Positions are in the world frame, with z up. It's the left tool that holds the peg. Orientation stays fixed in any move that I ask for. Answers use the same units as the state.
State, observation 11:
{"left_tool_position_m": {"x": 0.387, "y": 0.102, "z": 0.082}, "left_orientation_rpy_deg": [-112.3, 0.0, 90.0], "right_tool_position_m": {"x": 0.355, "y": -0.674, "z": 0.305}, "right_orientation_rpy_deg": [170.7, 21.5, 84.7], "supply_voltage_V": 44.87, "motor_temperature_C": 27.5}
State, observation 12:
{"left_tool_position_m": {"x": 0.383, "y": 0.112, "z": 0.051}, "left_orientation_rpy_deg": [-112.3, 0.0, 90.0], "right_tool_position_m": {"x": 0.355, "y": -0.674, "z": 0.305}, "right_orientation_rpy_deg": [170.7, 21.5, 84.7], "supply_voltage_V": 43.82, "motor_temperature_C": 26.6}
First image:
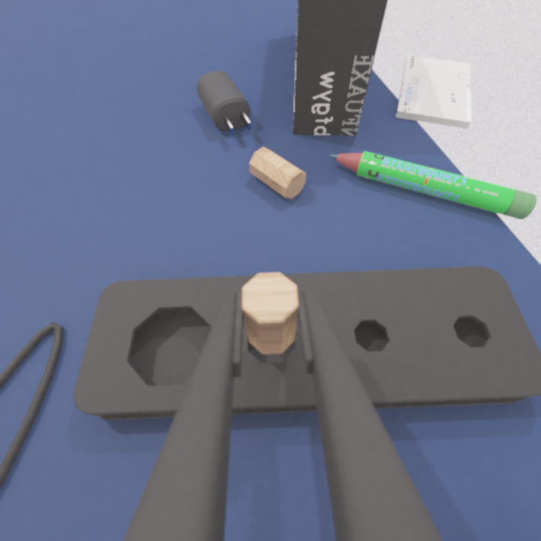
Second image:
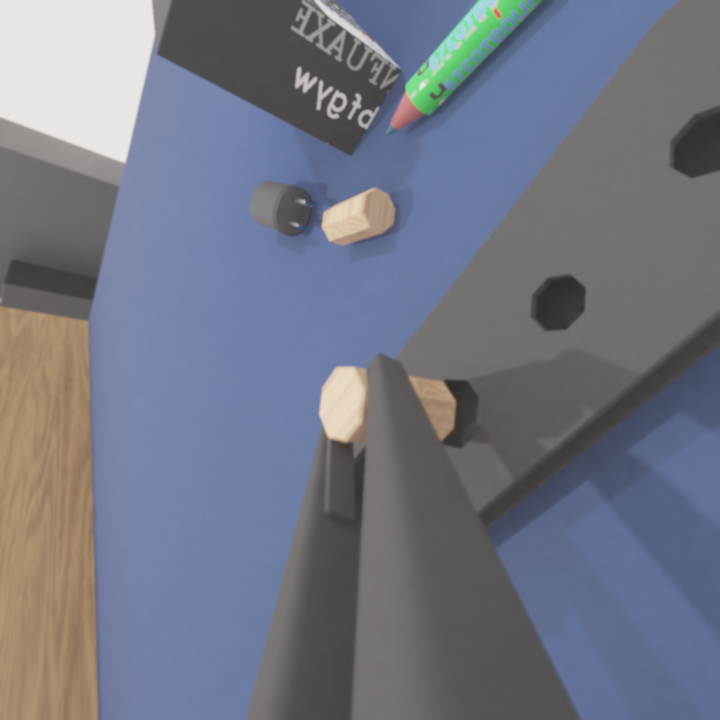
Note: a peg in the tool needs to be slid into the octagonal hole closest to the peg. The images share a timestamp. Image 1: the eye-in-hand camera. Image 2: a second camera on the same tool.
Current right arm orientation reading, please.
[170.7, 21.5, 84.7]
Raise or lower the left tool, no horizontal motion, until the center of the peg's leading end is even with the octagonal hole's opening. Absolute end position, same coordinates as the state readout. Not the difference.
{"x": 0.383, "y": 0.112, "z": 0.041}
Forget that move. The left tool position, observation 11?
{"x": 0.387, "y": 0.102, "z": 0.082}
